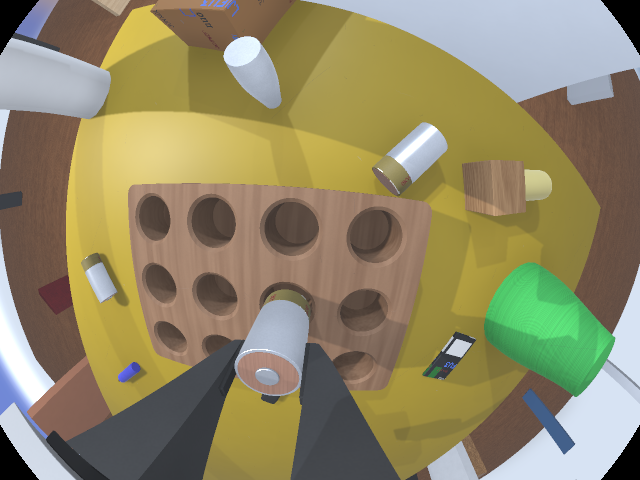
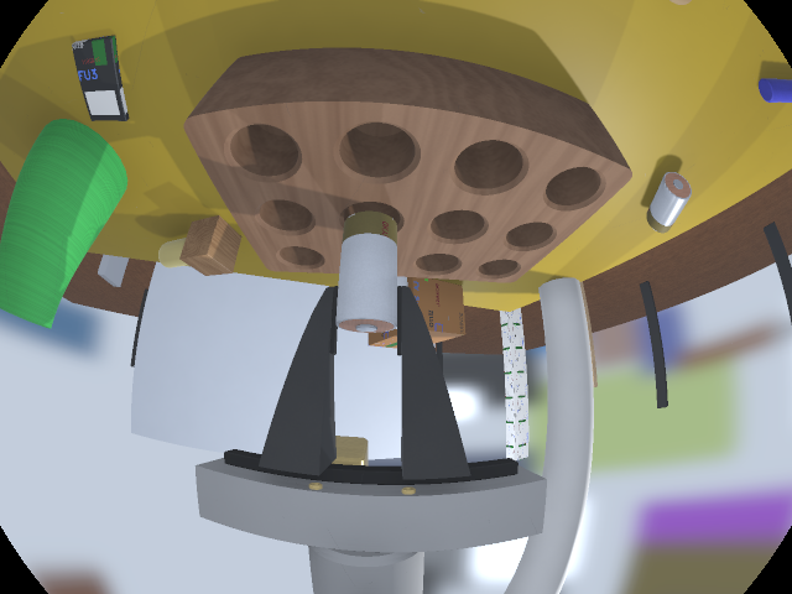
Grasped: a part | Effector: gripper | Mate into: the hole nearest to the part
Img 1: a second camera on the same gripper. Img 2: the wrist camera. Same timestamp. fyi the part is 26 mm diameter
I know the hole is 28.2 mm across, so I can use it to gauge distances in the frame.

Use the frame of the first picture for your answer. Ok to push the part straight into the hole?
Yes. It's lined up and straight, so push it straight in.
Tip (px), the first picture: (287,310)
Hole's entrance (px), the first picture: (287,307)
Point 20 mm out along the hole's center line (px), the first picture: (281,327)
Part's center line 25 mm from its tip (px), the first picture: (279,337)
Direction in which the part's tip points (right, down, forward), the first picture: [0.02, -0.22, 0.97]
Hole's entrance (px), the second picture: (371,221)
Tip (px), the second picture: (370,226)
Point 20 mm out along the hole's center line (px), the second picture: (369,257)
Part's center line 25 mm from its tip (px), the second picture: (368,272)
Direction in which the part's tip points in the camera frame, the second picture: [0.00, -0.94, 0.33]
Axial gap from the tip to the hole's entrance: 2.7 mm
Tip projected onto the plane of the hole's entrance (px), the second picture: (370,221)
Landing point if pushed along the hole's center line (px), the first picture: (287,307)
